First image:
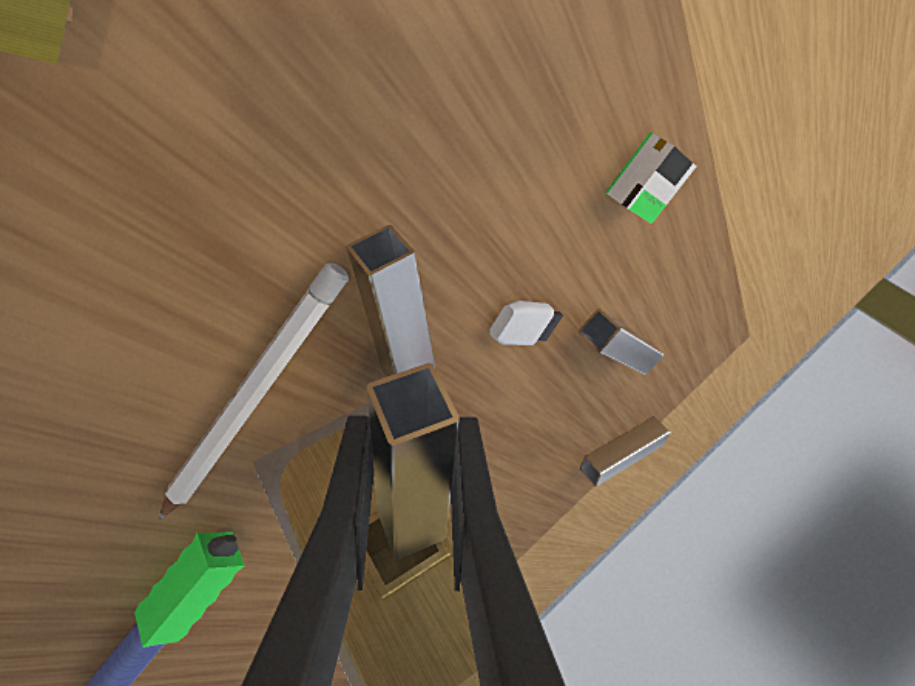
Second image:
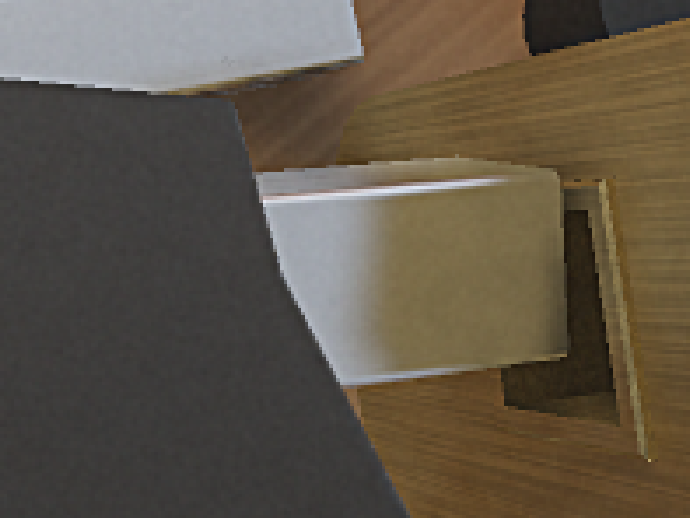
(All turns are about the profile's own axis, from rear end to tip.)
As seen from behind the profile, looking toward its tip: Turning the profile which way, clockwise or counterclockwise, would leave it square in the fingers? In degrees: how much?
clockwise, 23.1°
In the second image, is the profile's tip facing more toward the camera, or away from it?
away
